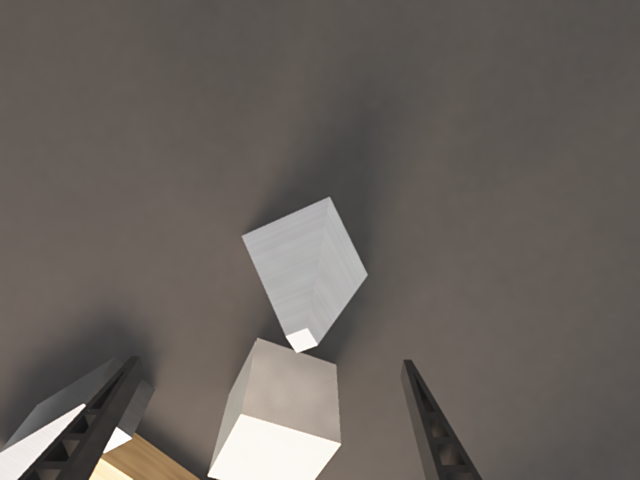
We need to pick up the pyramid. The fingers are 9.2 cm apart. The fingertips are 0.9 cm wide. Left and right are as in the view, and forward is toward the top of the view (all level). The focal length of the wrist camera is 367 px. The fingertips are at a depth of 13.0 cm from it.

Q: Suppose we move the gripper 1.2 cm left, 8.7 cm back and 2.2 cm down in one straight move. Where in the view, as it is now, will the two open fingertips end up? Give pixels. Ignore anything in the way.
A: [175, 458] and [353, 459]

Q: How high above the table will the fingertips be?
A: 2.2 cm

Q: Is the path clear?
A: Yes

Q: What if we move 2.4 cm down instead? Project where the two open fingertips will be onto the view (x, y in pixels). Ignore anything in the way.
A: [168, 321] and [391, 324]

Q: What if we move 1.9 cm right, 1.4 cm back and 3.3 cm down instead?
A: [223, 332] and [426, 335]

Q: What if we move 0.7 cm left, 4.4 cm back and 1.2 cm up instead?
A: [136, 476] and [379, 478]
